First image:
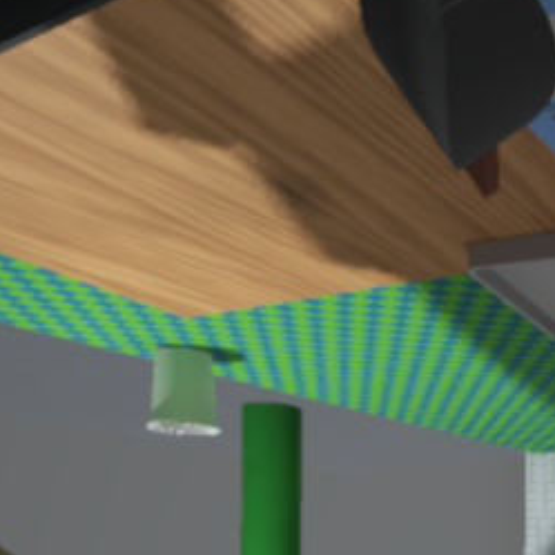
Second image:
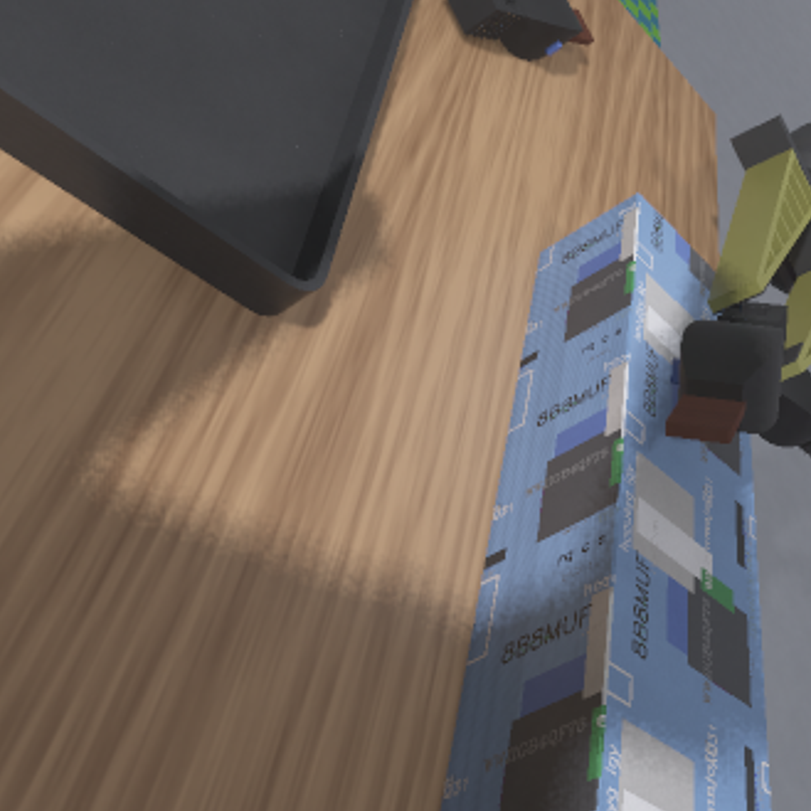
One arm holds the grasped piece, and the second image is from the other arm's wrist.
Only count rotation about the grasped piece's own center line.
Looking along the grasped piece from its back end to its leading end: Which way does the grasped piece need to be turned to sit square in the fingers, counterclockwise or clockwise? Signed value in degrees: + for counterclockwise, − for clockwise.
-30

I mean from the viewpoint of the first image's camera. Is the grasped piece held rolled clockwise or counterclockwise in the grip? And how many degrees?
Counterclockwise, 30°

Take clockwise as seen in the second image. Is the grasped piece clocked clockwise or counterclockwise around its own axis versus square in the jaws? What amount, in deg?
Clockwise, 30°
